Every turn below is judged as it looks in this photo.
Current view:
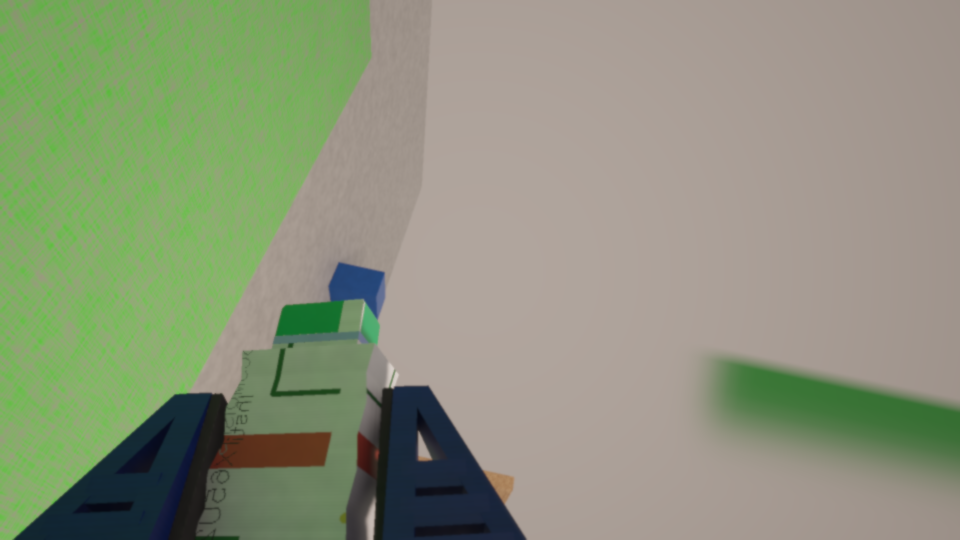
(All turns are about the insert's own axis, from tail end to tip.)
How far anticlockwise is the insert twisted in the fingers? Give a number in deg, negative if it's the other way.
13

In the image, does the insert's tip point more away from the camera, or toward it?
Away

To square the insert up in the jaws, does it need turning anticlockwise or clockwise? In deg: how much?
13 degrees clockwise
